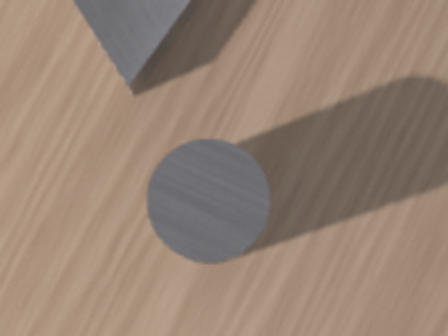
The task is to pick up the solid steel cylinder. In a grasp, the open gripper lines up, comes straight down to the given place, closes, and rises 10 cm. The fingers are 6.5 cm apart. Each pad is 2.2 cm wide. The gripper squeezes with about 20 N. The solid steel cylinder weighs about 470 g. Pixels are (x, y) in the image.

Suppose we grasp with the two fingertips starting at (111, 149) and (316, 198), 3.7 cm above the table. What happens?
It's held firmly, and lifts cleanly.
